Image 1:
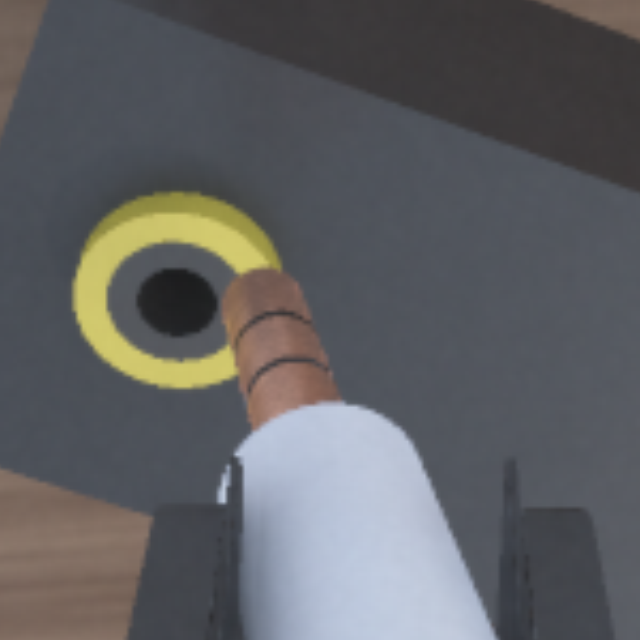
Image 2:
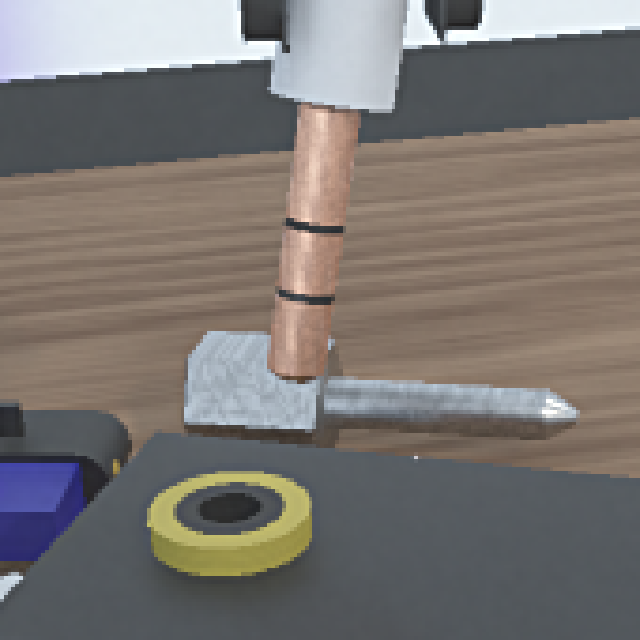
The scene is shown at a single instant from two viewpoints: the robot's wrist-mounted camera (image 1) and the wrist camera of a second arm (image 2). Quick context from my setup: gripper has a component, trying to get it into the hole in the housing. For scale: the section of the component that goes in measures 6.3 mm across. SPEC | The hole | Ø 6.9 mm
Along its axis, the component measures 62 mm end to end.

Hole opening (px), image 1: [177, 302]
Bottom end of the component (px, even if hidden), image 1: [260, 299]
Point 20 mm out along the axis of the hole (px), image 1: [148, 444]
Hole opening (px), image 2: [229, 508]
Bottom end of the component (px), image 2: [294, 377]
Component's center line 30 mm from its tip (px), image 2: [331, 99]
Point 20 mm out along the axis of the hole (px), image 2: [214, 337]
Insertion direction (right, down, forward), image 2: [0.04, 0.87, 0.48]
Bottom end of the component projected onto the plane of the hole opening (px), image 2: [300, 471]
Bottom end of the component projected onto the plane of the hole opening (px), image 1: [269, 225]
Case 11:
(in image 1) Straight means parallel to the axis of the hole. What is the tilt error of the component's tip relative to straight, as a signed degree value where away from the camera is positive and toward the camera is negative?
+10°
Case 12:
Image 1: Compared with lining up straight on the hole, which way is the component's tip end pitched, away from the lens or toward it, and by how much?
Away from the lens, 10°
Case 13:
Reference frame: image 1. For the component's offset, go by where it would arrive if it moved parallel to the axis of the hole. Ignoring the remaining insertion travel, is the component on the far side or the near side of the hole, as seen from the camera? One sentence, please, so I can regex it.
It is on the near side.
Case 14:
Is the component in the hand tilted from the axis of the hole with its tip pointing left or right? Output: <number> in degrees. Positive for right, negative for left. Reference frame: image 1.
-10
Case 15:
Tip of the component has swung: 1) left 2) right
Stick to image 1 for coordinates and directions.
1
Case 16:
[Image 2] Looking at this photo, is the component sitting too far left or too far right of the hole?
It's sitting too far right.
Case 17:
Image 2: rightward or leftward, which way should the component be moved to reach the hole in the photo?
leftward
